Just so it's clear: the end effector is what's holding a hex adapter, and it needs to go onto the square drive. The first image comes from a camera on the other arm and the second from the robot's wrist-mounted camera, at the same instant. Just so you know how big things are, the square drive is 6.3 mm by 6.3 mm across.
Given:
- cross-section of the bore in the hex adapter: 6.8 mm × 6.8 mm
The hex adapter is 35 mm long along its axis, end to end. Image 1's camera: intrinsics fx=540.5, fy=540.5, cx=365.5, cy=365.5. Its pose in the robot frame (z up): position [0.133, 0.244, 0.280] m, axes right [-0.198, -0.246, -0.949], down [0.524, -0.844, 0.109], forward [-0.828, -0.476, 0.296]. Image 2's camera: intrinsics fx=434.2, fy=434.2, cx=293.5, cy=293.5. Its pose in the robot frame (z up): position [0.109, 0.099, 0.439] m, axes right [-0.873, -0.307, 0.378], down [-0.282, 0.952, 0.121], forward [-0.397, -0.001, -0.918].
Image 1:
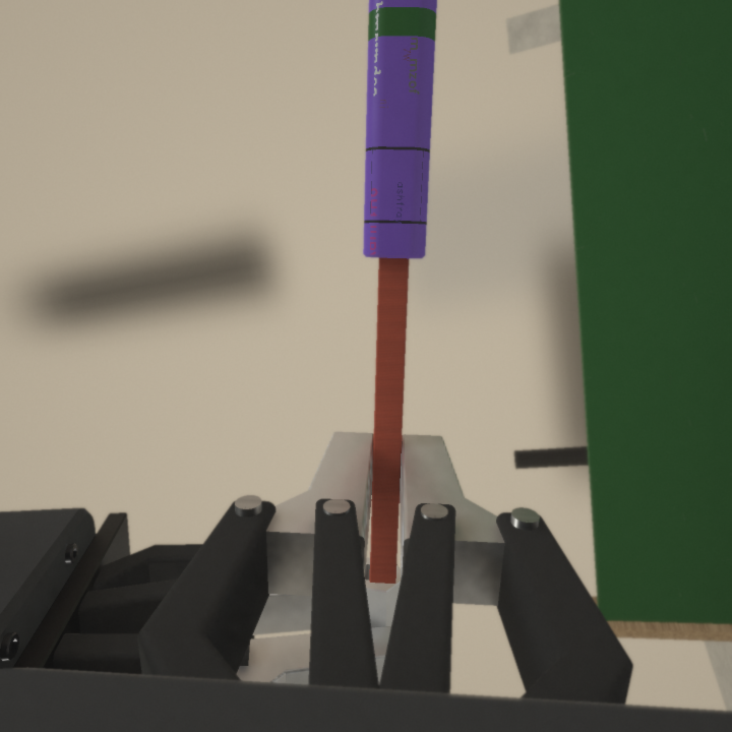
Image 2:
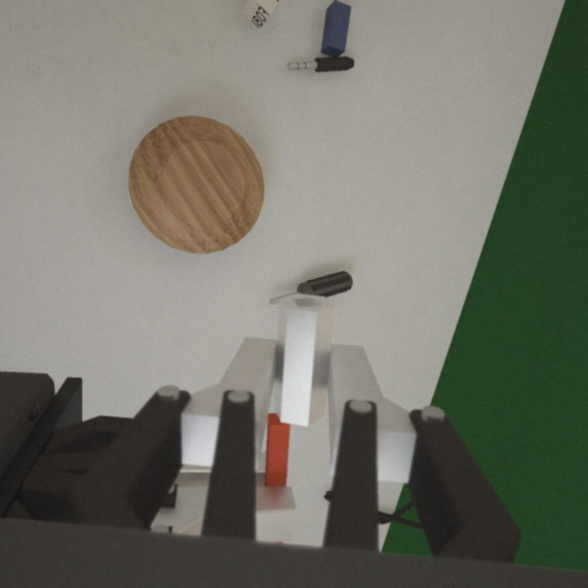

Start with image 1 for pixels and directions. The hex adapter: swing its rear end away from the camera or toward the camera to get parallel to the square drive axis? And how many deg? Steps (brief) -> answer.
Leading end at (376, 573)
10 mm back along its center line: (375, 607)
If it were straight, that would be at (375, 607)
The difference has a component of 0.0 px away from the camera
At about 2.51 px/mm, that's 0.0 / 2.51 = 0.0 mm
Its rear end leans asin(0.0 / 10) = 0° that way
Final answer: 0 deg
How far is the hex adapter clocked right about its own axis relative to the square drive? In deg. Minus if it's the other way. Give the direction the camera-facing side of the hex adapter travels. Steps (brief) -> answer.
Across its leading end, its midline runs from (348, 569) to (404, 577)
Matched to the square drive, that would run from (347, 571) to (405, 574)
So it's rolled about 9° left
Final answer: -9
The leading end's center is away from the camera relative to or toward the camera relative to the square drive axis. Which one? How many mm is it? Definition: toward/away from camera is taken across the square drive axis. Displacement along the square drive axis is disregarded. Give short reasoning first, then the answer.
Image 1: leading end at (376, 573), square drive at (382, 575)
Image 2: leading end at (298, 412), square drive at (278, 418)
Let g be the gap along the axis, d the offset away from image 1's camera, and s the offset to the right in image 1
s ≈ -1.7 mm
In image 1 it looks -0.4 mm out along the axis: 0.83 g - 0.55 d = -0.4
In image 2 it looks 5.9 mm across the axis (right is positive): 0.99 d - 0.15 s = 5.9
Solving: g = 3.3 mm, d = 5.7 mm
Final answer: Away, 5.7 mm
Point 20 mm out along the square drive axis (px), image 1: (380, 646)
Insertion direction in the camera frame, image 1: [0.02, -0.98, -0.21]
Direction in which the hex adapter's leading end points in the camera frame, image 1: [0.02, -0.98, -0.21]
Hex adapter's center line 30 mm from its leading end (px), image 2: (305, 319)
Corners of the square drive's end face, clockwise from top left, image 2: (267, 413), (287, 412), (290, 424), (269, 425)
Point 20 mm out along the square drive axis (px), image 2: (282, 359)
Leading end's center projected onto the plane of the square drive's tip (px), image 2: (298, 421)
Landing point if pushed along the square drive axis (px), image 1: (376, 561)
